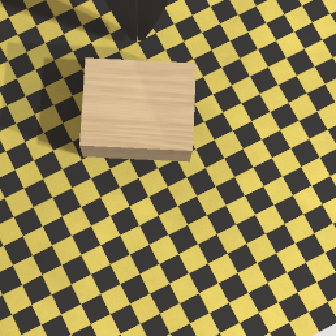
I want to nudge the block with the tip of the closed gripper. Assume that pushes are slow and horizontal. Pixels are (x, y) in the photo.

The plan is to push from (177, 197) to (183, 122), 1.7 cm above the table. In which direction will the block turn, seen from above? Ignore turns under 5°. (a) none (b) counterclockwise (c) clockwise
b
